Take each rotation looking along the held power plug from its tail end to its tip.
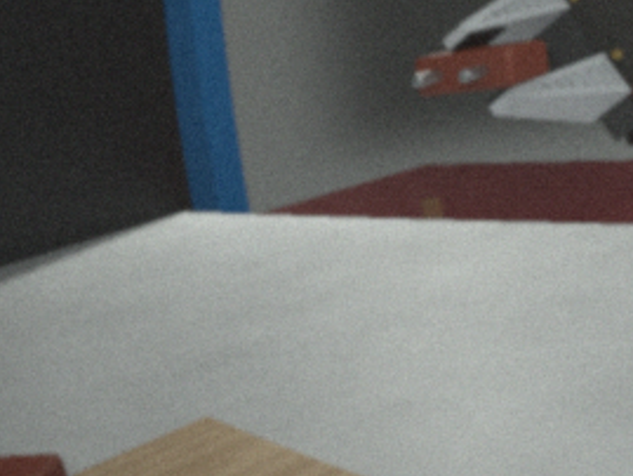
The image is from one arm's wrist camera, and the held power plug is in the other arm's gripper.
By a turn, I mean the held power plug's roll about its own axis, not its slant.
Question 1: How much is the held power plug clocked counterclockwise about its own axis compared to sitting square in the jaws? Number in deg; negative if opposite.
31
